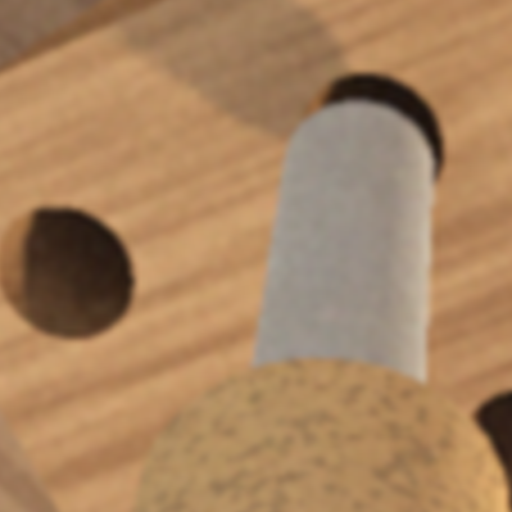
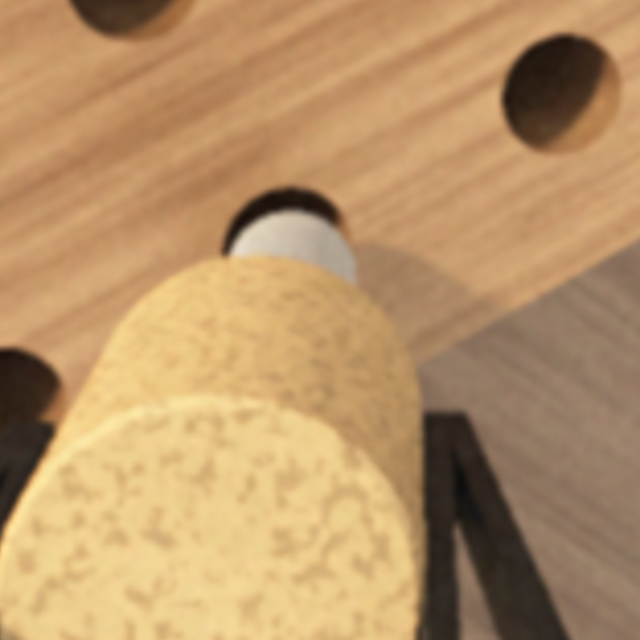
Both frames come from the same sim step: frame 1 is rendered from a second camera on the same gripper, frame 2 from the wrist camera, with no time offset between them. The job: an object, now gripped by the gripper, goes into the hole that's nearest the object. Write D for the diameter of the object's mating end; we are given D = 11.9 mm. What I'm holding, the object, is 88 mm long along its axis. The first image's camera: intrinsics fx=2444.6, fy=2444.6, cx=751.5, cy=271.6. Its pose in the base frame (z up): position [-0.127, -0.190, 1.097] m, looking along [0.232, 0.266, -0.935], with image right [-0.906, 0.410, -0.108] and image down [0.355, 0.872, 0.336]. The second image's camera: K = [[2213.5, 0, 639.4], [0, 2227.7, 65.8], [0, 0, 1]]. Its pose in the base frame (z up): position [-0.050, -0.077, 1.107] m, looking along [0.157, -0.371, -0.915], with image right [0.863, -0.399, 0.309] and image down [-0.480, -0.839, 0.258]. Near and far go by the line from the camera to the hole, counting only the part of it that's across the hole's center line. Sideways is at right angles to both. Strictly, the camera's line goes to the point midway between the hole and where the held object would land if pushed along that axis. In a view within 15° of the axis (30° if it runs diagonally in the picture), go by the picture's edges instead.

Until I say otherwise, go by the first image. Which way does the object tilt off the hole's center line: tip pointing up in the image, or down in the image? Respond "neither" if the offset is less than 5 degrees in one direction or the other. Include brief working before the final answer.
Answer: Tip at [358, 168]
30 mm back along its center line: [339, 360]
If it were straight, that would be at [246, 297]
The difference has a component of 65.6 px down in the image
At about 13.38 px/mm, that's 65.6 / 13.38 = 4.9 mm
Its tail end leans asin(4.9 / 30) = 9° that way, so its tip points up in the image
=> up
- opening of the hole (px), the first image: [371, 144]
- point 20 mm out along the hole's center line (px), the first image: [304, 219]
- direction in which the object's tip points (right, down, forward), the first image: [-0.10, -0.49, 0.87]
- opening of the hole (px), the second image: [287, 248]
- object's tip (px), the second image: [291, 275]
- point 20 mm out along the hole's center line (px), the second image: [324, 324]
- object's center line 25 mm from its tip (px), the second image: [276, 338]
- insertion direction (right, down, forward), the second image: [-0.31, -0.26, 0.92]
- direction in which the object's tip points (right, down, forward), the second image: [-0.11, -0.11, 0.99]
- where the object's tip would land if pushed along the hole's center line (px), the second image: [279, 250]
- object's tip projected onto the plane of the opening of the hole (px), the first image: [380, 143]
